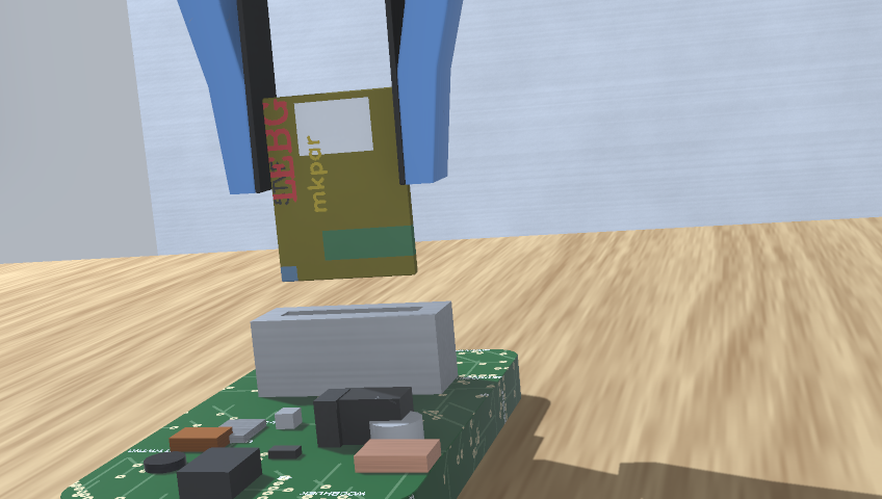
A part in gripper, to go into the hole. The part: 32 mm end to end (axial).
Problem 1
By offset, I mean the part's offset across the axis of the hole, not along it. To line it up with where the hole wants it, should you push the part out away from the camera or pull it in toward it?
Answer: Push out
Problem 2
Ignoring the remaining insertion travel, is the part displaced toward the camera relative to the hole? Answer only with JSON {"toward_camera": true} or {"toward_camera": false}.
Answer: {"toward_camera": true}
